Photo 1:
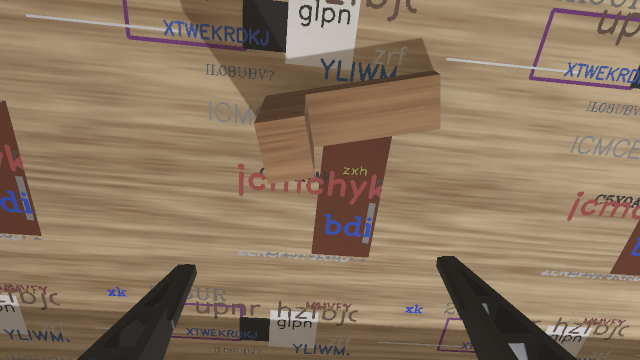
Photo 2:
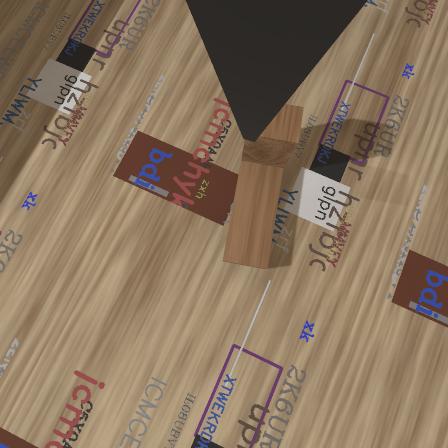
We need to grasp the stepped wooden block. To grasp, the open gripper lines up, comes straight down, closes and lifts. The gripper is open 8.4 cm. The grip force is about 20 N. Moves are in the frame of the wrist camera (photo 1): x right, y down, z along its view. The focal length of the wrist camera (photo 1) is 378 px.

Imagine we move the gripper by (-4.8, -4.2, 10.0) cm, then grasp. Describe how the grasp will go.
A finger hits the stepped wooden block on the way in.

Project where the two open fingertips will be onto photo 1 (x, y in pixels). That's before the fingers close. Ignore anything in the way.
(171, 161) and (308, 158)

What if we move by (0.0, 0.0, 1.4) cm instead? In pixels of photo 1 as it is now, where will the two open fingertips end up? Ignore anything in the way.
(208, 259) and (425, 253)

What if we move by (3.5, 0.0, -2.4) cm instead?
(292, 288) and (584, 279)
